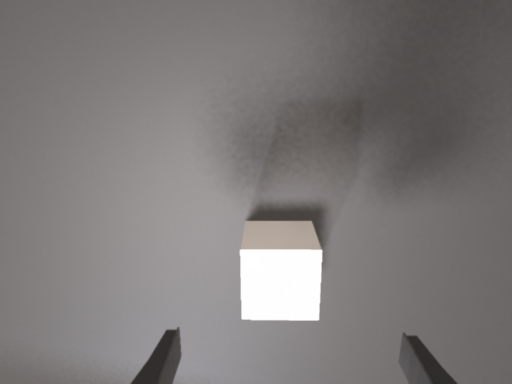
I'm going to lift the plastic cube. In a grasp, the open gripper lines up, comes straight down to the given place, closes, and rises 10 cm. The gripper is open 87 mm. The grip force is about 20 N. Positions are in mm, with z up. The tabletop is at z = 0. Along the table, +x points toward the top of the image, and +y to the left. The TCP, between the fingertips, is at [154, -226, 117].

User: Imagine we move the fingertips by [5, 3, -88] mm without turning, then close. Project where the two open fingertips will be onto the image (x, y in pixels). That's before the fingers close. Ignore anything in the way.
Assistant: [208, 240] and [344, 242]

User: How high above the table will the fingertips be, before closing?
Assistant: 29 mm

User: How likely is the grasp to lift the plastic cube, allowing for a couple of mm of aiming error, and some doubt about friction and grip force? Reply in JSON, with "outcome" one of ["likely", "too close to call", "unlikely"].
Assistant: {"outcome": "likely"}
